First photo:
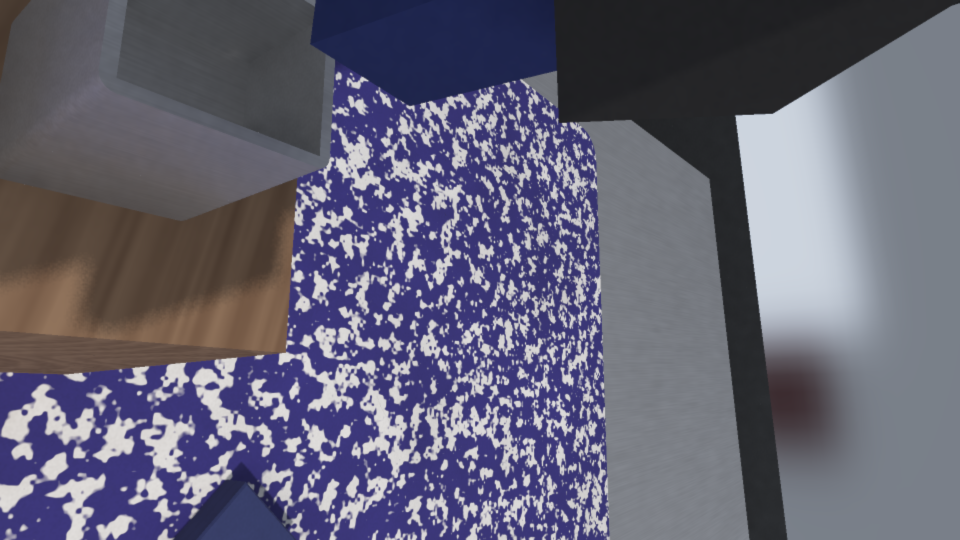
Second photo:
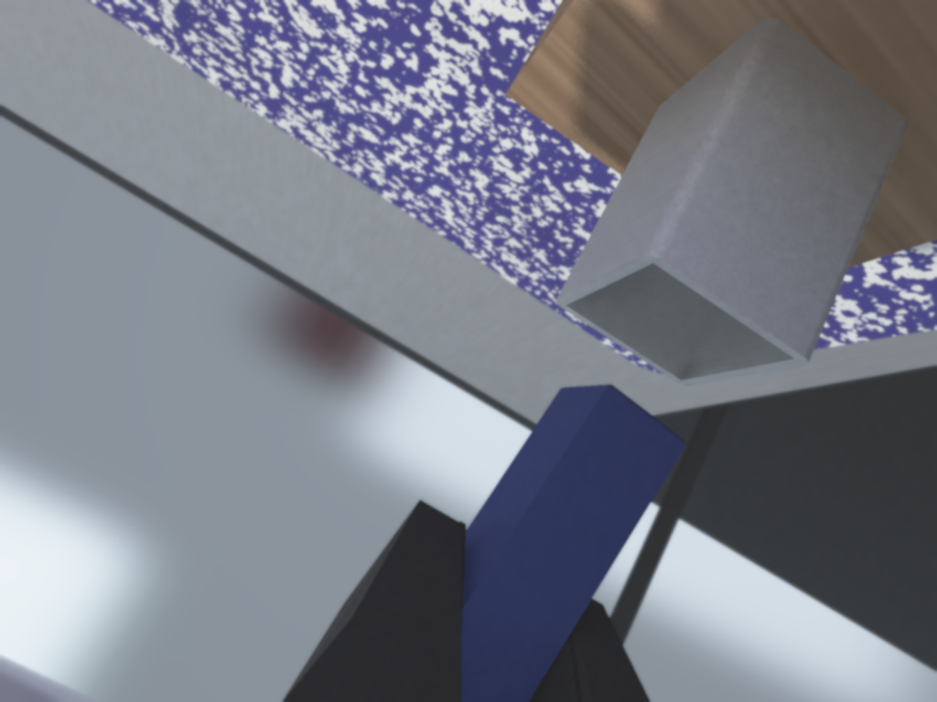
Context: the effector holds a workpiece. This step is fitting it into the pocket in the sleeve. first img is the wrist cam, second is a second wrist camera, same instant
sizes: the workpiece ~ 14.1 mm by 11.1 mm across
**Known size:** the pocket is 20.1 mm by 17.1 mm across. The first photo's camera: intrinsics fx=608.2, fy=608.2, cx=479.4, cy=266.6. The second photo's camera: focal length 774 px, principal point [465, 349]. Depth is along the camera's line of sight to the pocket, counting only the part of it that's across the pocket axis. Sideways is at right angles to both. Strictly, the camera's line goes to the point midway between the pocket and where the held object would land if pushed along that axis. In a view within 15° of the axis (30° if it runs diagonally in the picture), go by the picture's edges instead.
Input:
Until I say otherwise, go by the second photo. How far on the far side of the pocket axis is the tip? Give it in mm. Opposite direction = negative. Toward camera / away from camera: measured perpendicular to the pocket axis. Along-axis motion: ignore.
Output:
+9.7
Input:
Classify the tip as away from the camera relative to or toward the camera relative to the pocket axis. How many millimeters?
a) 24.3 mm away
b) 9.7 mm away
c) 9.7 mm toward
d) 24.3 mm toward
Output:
b
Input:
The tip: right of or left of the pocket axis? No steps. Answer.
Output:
left
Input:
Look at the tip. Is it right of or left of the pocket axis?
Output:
left
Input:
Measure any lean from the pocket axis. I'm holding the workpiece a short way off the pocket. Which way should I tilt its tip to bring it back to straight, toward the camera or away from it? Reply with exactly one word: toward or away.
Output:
away
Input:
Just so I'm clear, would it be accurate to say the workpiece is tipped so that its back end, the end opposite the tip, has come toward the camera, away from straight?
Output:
No
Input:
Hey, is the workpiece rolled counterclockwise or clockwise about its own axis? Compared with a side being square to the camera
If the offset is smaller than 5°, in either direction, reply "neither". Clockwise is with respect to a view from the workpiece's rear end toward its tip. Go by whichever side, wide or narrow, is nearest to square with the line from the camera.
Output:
clockwise
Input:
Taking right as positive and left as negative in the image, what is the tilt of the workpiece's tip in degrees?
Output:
7°
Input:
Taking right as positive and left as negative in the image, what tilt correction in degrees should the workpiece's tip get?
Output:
-7°
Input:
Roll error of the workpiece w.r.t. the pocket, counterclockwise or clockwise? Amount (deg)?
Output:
0°
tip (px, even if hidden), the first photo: [366, 28]
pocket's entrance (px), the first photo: [239, 41]
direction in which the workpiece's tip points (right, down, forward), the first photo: [-0.84, 0.04, 0.55]
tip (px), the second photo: [621, 411]
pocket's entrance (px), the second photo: [669, 329]
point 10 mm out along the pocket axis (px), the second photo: [630, 410]
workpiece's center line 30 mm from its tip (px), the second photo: [476, 637]
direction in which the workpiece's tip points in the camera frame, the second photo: [0.56, -0.80, 0.19]
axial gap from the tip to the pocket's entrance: 7.6 mm
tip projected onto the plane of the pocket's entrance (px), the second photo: [648, 355]
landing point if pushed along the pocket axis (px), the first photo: [319, 55]
